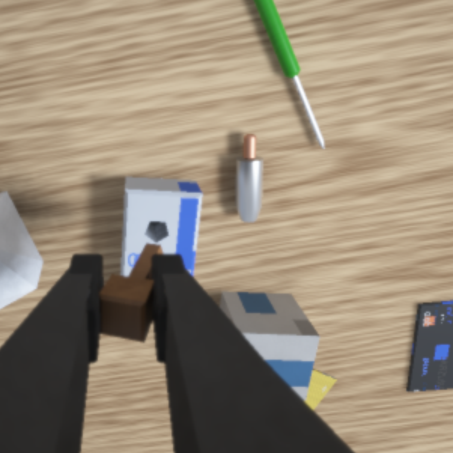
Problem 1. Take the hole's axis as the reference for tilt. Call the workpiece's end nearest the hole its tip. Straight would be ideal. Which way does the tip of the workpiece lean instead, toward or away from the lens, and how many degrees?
Away from the lens, 2.5°
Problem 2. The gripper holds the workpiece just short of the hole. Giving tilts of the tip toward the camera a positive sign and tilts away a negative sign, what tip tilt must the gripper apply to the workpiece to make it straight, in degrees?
+2.5°
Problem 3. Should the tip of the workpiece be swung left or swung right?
It should be swung left.
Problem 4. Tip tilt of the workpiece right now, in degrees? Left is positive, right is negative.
-14.9°
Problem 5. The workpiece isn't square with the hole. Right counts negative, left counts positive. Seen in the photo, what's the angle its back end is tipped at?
14.9°
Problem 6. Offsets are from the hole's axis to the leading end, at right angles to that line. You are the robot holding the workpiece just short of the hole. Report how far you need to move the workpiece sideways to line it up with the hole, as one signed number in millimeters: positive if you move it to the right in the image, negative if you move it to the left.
+3 mm
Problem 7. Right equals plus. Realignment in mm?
3 mm
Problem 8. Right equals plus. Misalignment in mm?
-3 mm
